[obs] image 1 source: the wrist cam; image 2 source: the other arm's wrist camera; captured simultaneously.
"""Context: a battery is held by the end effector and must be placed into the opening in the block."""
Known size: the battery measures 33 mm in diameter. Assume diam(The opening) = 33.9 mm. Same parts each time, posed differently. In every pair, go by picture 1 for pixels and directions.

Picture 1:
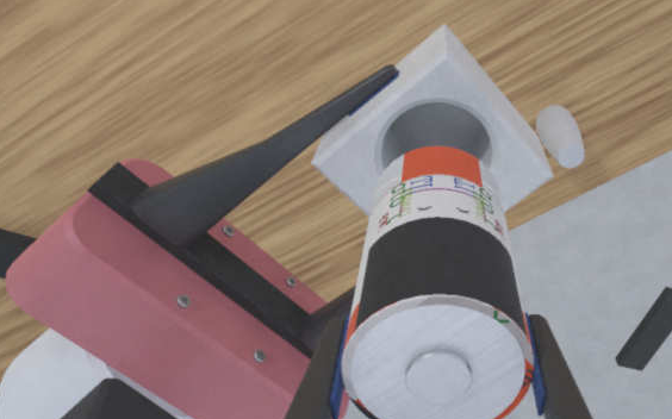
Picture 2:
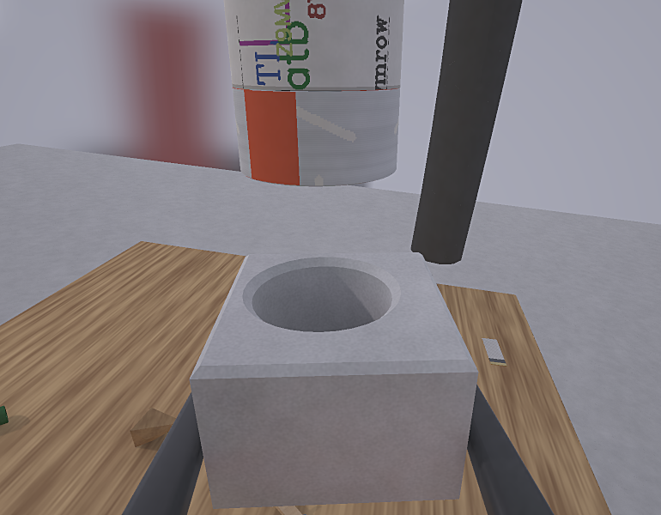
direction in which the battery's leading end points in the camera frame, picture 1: [-0.05, -0.49, 0.87]

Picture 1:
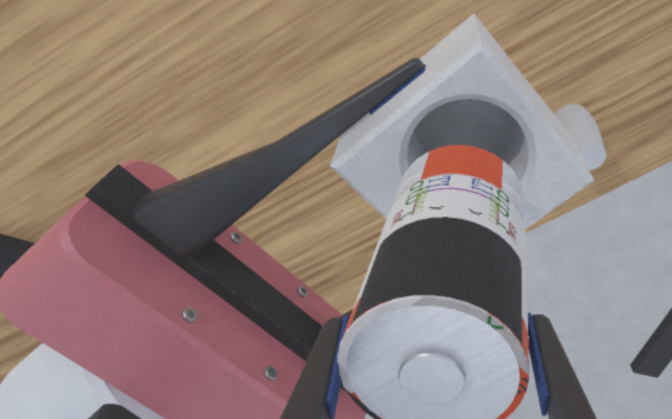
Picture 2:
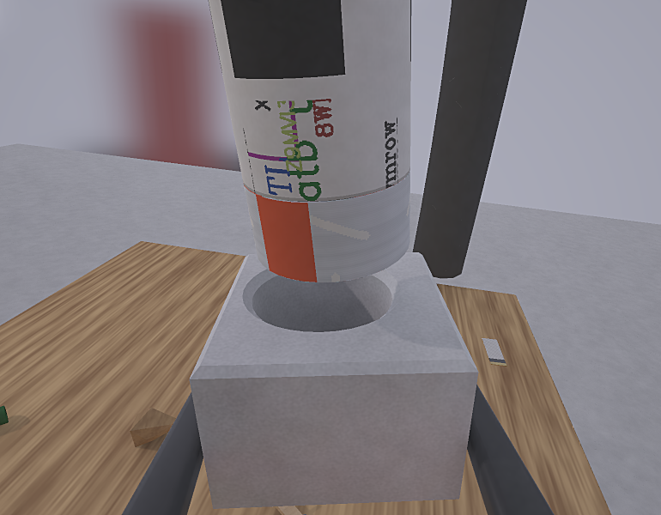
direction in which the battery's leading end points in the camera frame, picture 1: [0.06, -0.49, 0.87]

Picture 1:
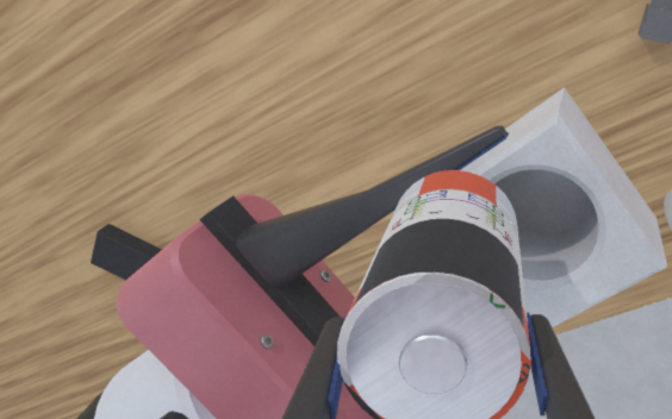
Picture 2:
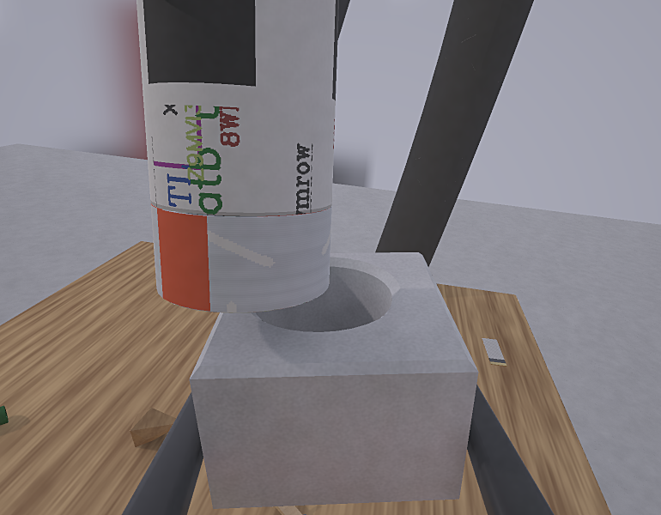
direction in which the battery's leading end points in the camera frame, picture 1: [0.03, -0.34, 0.94]

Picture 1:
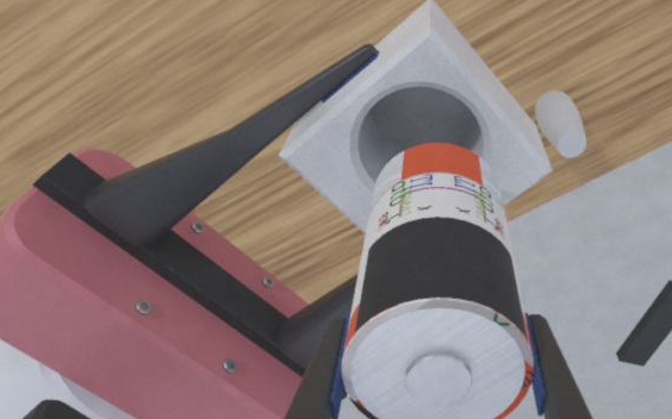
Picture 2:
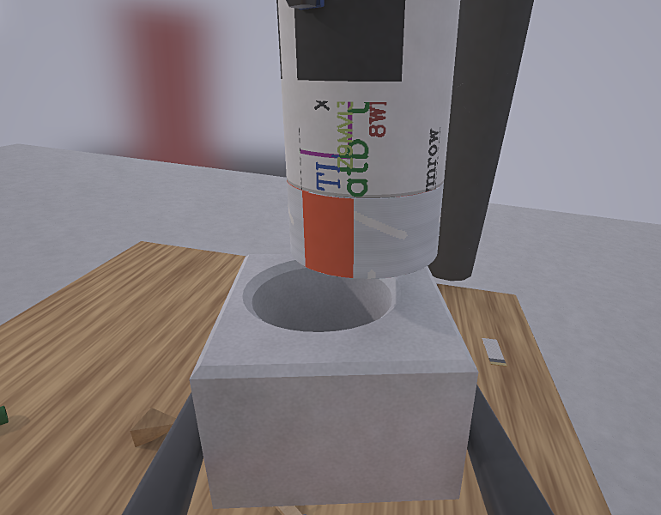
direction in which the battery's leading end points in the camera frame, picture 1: [-0.05, -0.51, 0.86]

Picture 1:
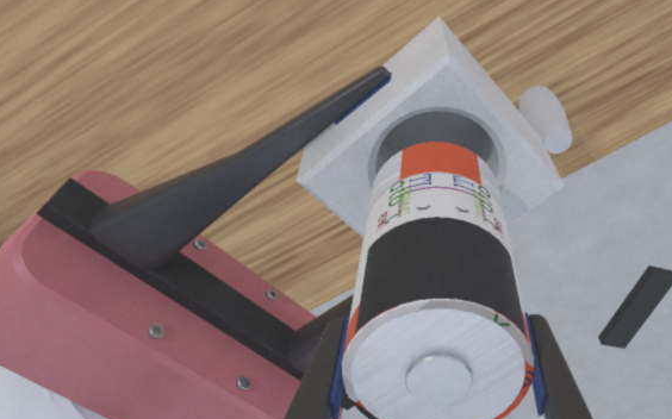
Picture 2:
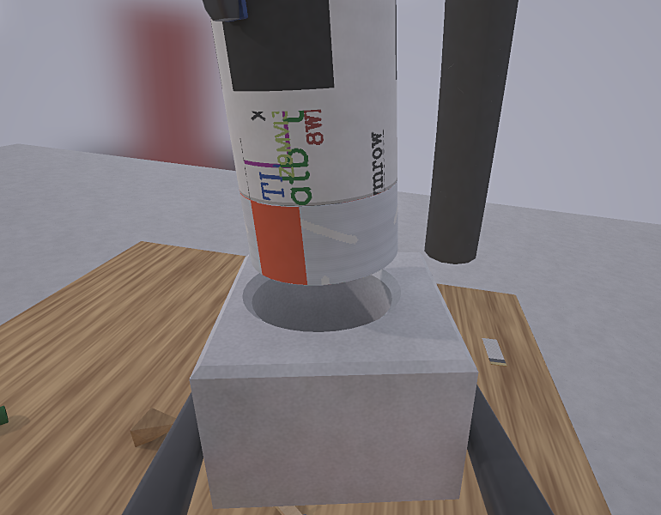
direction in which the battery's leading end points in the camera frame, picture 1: [-0.06, -0.51, 0.86]
